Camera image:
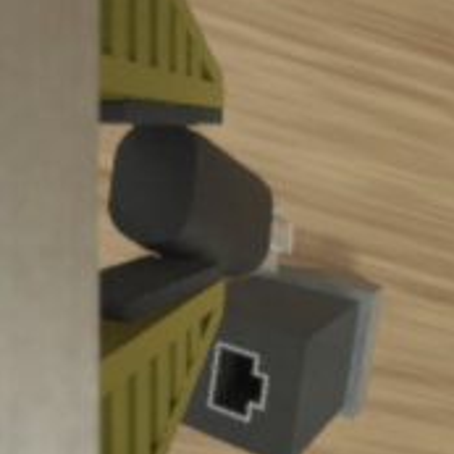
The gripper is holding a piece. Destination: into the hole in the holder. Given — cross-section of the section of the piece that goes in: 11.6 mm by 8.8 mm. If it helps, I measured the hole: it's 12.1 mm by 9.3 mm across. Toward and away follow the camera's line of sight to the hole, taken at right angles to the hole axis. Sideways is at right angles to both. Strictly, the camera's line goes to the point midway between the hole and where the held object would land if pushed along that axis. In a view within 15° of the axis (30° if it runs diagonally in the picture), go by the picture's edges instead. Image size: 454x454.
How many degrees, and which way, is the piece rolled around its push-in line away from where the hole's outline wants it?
8° counterclockwise.

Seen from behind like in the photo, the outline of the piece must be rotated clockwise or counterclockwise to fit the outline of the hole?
clockwise

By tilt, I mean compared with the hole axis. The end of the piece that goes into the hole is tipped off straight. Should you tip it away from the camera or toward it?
toward

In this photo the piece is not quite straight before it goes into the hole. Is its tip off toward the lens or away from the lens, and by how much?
Away from the lens, 10°

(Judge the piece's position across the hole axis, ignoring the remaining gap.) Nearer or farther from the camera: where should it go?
farther

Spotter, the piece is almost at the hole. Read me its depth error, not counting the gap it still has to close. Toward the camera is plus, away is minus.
+22.3 mm

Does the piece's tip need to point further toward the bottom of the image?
No

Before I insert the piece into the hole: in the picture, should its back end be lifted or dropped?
Dropped

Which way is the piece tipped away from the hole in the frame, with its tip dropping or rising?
dropping

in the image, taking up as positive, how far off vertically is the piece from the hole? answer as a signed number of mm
+20.4 mm
